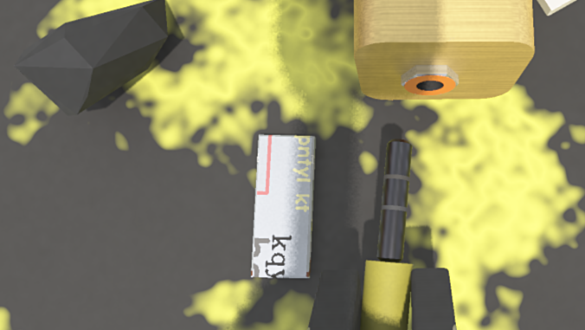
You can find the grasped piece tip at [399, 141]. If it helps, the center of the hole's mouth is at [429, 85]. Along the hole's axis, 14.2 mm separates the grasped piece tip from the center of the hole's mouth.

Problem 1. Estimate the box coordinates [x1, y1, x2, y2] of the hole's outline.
[416, 80, 443, 90]

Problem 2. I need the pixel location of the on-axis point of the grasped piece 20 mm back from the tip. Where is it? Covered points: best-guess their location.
[393, 221]

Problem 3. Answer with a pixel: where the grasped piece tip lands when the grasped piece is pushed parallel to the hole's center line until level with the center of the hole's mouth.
[399, 86]

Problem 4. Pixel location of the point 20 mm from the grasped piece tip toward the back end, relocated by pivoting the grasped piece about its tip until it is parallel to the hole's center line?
[401, 221]

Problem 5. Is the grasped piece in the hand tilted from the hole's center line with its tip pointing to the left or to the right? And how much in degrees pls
6° right
